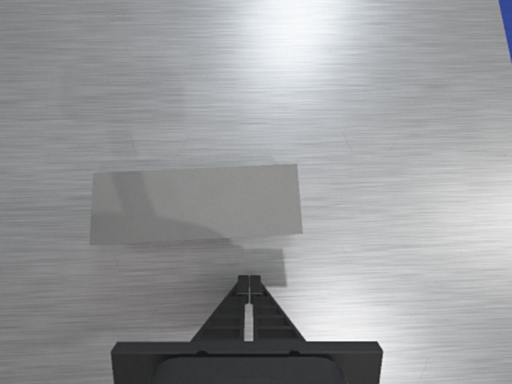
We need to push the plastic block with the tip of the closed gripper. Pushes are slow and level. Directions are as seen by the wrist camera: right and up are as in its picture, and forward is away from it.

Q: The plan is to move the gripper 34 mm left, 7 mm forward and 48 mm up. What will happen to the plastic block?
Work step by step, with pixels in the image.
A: The push goes from (249, 279) to (199, 204).
In the image, it goes mostly up.
The center of mass is at (202, 206).
The push's line passes through the center of mass.
Pushing up, through the center of mass, slides it with almost no turn.
Answer: It slides along with almost no turn.

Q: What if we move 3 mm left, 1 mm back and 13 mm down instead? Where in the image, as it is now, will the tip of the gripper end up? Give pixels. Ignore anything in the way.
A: (244, 300)

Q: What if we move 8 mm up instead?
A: (249, 267)
